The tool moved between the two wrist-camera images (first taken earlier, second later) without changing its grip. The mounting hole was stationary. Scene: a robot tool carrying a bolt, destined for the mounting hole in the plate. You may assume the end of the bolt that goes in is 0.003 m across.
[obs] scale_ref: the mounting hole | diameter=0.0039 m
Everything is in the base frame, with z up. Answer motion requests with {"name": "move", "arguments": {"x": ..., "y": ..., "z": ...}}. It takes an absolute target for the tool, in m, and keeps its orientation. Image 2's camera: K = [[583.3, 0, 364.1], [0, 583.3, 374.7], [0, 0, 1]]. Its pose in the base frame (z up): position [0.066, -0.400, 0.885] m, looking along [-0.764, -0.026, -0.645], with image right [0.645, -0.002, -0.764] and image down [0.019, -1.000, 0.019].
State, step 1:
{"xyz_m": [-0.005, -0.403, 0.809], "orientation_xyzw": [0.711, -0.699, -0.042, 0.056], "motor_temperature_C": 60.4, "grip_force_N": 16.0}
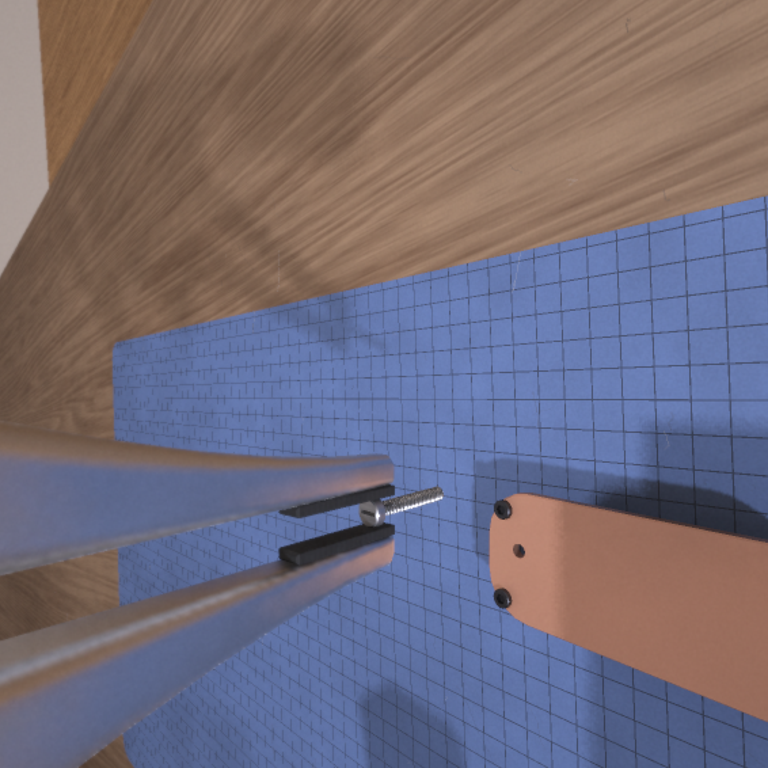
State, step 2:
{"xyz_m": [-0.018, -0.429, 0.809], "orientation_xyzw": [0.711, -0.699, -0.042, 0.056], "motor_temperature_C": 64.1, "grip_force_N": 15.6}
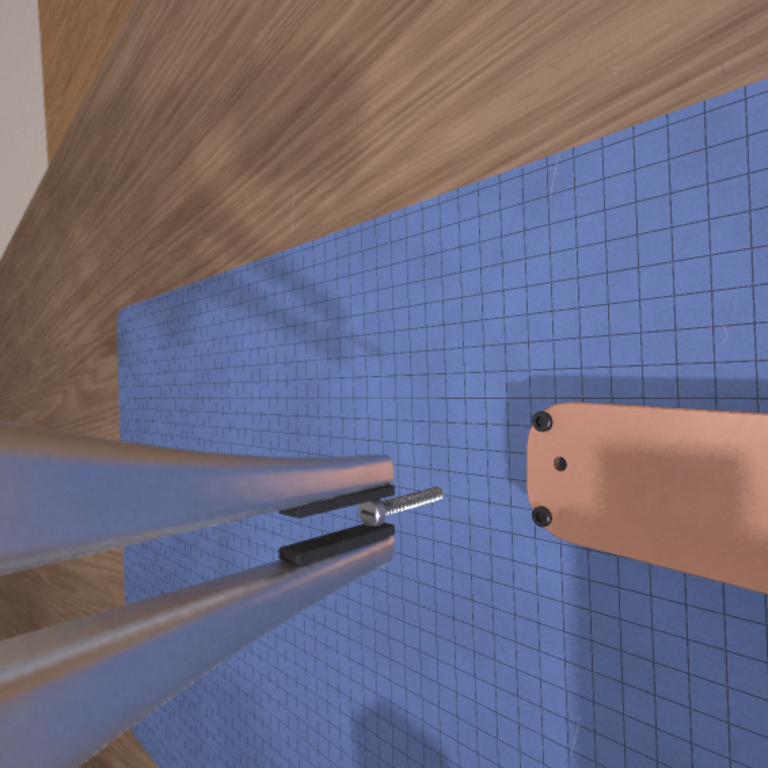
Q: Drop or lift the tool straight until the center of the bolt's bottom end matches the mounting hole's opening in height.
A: {"name": "move", "arguments": {"x": -0.018, "y": -0.429, "z": 0.765}}
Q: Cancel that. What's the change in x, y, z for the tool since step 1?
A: [-0.013, -0.026, 0.000]
